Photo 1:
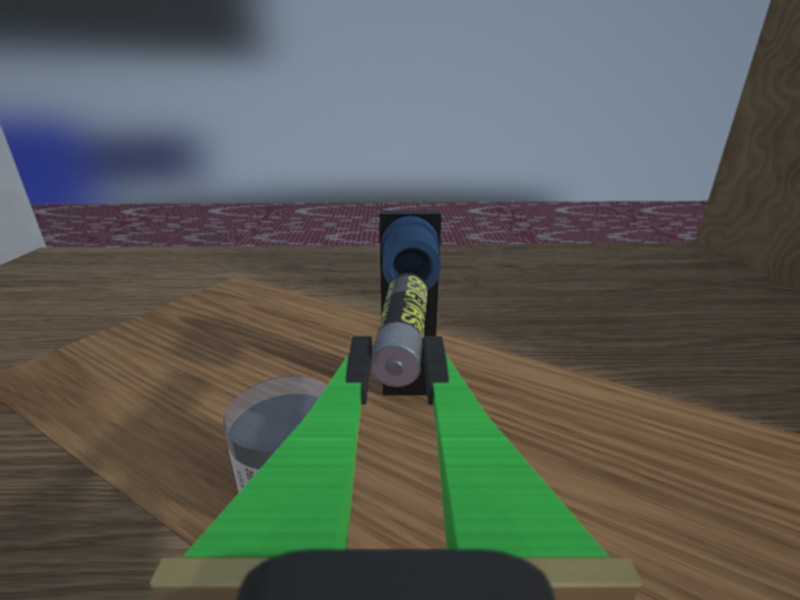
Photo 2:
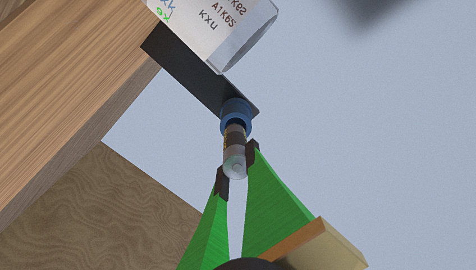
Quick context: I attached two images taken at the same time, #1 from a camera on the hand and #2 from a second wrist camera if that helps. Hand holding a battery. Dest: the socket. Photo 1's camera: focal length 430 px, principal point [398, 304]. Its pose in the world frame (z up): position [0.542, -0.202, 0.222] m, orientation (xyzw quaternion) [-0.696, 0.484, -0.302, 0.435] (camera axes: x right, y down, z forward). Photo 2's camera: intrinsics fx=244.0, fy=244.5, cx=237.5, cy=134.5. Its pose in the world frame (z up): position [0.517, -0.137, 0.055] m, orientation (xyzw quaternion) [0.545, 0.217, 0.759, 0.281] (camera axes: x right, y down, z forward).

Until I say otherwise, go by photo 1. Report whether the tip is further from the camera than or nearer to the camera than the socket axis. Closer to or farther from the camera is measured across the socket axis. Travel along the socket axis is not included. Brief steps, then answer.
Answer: Photo 1: tip at [408, 290], socket at [411, 267]
Photo 2: tip at [234, 133], socket at [235, 127]
Let g be the gap along the axis, d the offset away from photo 1's camera, and s the offset to the right in photo 1
s ≈ -2.9 mm
In photo 1 it looks 12.0 mm out along the axis: 0.36 g + 0.93 d + 0.01 s = 12.0
In photo 2 it looks 5.8 mm out along the axis: 0.41 g - 0.58 d + 0.7 s = 5.8
Solving: g = 24.2 mm, d = 3.6 mm
Answer: Further
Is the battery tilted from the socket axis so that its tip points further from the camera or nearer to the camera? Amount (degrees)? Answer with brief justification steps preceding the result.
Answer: Tip at [408, 290]
50 mm back along its center line: [399, 340]
If it were straight, that would be at [410, 336]
The difference has a component of 3.4 px further from the camera
At about 1.95 px/mm, that's 3.4 / 1.95 = 1.7 mm
Its rear end leans asin(1.7 / 50) = 2° that way, so its tip points nearer to the camera
Answer: 2° nearer
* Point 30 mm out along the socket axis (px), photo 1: [413, 288]
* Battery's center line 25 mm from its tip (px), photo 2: [235, 143]
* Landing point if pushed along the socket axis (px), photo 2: [234, 123]
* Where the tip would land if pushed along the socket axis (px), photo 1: [407, 273]
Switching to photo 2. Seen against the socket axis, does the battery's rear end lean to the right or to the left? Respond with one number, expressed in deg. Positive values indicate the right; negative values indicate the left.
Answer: 2
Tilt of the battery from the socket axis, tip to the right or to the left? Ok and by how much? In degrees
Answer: 2° left
